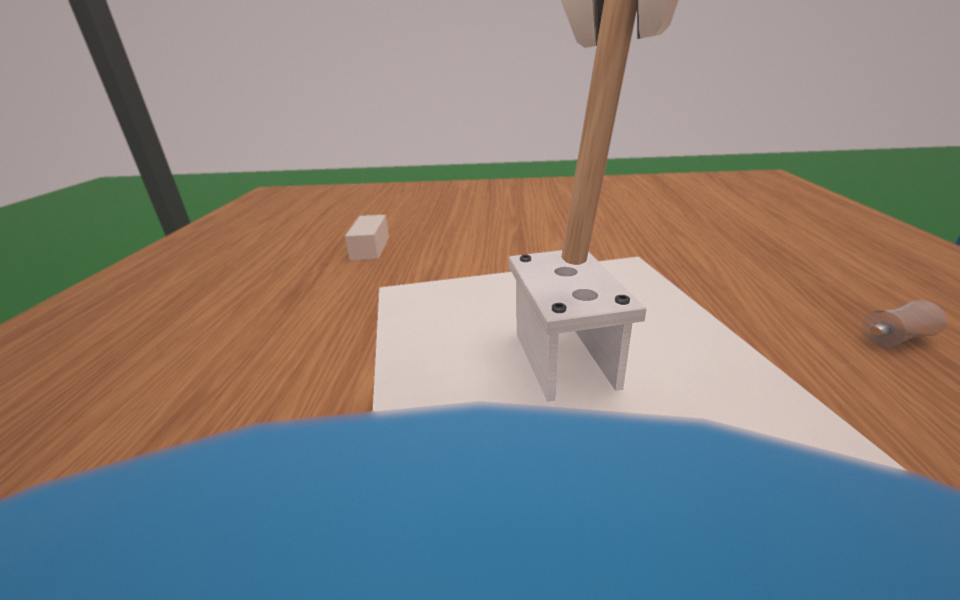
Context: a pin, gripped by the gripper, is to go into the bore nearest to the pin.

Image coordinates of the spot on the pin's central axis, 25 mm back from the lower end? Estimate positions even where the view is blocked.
(588, 182)
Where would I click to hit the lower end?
(573, 260)
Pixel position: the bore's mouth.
(584, 294)
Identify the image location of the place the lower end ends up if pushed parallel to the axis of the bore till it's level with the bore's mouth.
(571, 294)
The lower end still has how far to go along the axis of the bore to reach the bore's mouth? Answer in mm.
12 mm
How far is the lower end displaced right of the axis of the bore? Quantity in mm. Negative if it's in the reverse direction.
-4
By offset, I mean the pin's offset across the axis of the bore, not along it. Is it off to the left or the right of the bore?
left
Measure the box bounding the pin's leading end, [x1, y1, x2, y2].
[563, 256, 583, 264]
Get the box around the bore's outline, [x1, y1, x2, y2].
[571, 288, 598, 301]
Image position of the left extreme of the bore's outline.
(571, 293)
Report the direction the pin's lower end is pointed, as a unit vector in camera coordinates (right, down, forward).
[-0.07, 0.87, 0.49]
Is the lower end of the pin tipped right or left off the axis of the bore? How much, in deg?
6.4° left
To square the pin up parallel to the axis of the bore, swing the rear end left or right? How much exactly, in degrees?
6.4° left
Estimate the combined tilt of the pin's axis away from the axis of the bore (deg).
6.5
